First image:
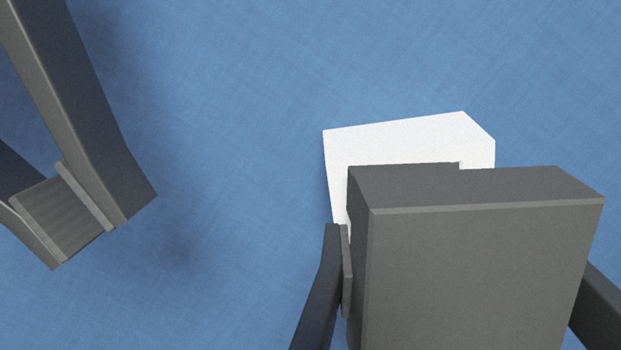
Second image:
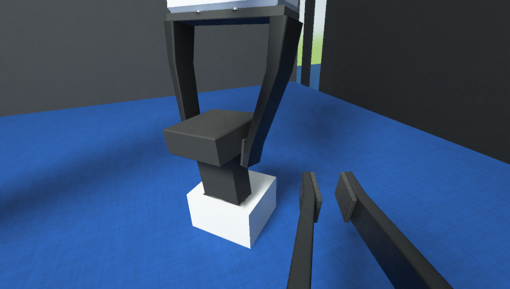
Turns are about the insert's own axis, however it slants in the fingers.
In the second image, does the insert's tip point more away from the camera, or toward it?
away
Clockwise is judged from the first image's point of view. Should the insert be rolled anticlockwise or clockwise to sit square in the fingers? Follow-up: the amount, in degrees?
0.0°
